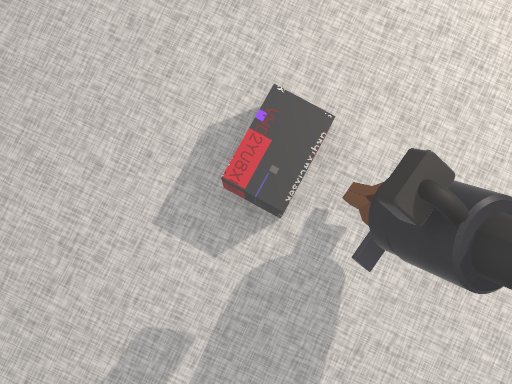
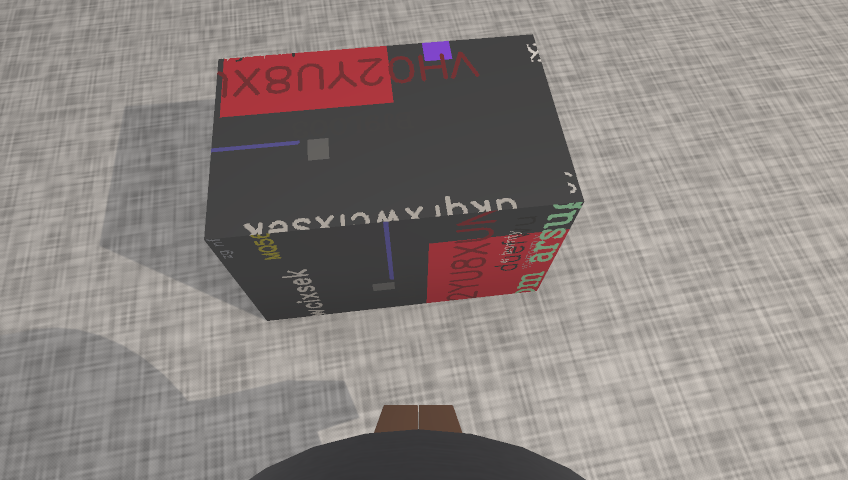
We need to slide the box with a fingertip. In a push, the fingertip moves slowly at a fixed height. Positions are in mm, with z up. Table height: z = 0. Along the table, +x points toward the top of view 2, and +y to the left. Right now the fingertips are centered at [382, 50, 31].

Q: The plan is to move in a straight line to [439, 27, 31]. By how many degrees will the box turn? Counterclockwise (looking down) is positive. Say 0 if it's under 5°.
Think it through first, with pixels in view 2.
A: The push goes from [418, 424] to [499, 222].
In view 2, it goes mostly up.
The center of mass is at [392, 185].
The push's line passes right of the center of mass.
Pushing up, right of the center of mass, turns it counterclockwise.
Answer: 17
